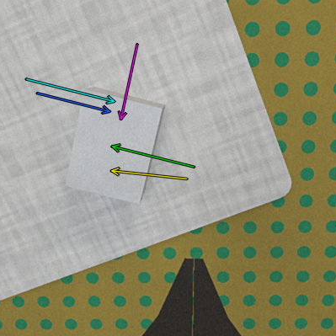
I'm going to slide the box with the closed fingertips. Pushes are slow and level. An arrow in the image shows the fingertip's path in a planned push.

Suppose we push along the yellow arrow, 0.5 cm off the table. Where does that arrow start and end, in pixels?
From (187, 178) to (111, 170)

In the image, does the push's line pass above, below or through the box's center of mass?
Below it

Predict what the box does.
It slides, and turns clockwise by about 35° (seen from above).
